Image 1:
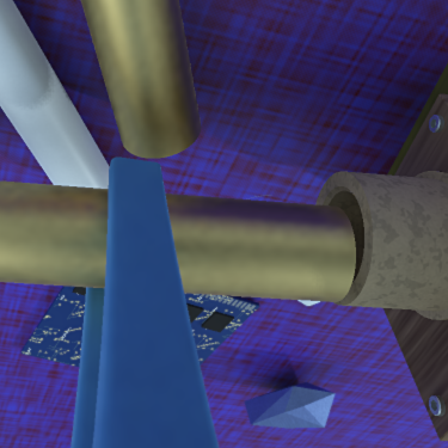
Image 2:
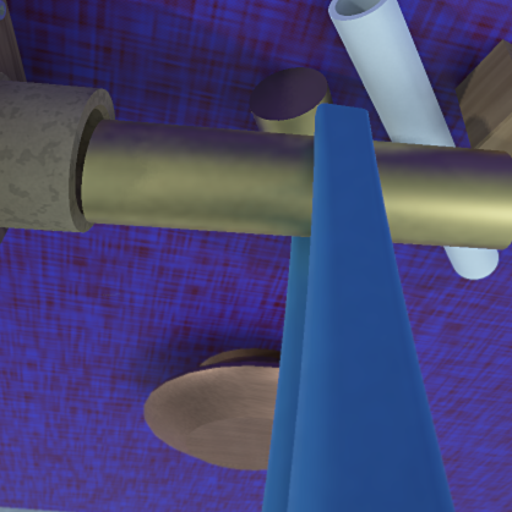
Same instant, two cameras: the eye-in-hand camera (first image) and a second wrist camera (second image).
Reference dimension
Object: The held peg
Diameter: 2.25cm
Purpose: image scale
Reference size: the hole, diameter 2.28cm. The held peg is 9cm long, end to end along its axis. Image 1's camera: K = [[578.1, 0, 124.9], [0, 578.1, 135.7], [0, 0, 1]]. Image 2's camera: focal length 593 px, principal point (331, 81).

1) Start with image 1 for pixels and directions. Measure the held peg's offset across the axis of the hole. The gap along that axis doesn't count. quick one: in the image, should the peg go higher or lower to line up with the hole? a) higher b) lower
a
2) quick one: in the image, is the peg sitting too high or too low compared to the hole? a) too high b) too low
b
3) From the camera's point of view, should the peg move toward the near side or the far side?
Toward the far side.
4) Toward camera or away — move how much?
2.0 mm away from the camera.
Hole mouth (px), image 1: (338, 237)
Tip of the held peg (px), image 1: (332, 253)
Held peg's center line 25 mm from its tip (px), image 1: (230, 246)
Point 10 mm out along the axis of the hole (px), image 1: (299, 234)
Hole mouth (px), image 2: (94, 159)
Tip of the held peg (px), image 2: (99, 170)
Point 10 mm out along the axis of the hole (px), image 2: (140, 162)
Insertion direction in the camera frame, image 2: [-0.99, -0.09, -0.08]
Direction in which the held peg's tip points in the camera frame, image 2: [-0.99, -0.09, -0.08]
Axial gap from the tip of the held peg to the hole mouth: 2.4 mm
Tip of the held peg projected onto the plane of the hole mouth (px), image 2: (88, 169)
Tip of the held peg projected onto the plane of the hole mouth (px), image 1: (342, 254)
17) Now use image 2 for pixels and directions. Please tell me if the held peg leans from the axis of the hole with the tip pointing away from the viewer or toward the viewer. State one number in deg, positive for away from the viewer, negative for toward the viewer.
0
